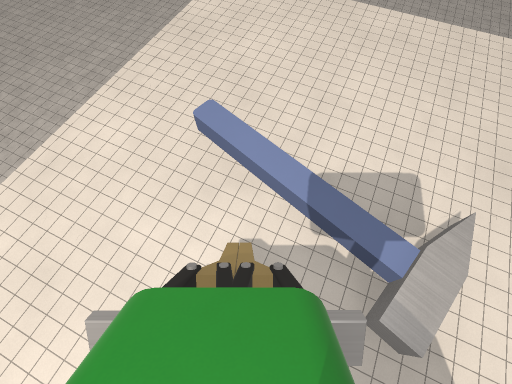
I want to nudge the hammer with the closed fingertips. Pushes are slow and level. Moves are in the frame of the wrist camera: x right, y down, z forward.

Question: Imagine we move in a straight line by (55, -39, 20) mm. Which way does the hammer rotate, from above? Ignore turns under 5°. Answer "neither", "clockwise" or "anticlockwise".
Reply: clockwise
